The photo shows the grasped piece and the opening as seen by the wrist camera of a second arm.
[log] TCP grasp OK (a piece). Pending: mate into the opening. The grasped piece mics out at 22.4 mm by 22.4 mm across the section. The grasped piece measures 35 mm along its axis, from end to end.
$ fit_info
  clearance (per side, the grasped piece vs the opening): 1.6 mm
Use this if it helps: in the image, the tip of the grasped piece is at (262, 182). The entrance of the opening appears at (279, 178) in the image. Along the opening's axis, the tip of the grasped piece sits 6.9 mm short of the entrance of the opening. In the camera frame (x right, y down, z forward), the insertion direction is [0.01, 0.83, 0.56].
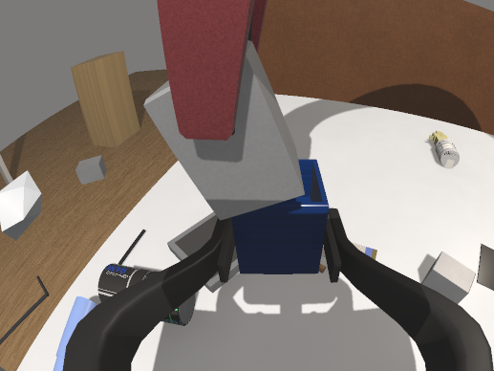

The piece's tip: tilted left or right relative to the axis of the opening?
Right
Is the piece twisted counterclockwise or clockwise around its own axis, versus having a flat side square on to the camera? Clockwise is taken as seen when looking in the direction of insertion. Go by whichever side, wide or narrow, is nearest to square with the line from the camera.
Clockwise
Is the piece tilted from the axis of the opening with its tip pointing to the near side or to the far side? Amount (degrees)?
Far side, 4.6°
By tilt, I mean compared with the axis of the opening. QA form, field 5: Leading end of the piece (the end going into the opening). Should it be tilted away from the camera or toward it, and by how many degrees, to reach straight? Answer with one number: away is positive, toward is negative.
-4.6°
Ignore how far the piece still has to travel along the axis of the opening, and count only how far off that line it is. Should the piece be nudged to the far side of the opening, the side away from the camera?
Yes
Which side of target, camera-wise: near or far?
Near.
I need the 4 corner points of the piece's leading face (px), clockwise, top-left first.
(232, 172), (294, 151), (302, 195), (224, 219)
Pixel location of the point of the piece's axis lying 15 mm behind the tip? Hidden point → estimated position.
(238, 137)
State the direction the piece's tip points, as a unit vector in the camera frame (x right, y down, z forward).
[0.36, 0.72, 0.59]
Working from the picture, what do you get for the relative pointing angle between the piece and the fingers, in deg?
26.3°
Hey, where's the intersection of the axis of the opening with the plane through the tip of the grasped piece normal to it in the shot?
(279, 160)
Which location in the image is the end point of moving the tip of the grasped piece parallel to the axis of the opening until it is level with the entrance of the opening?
(262, 202)
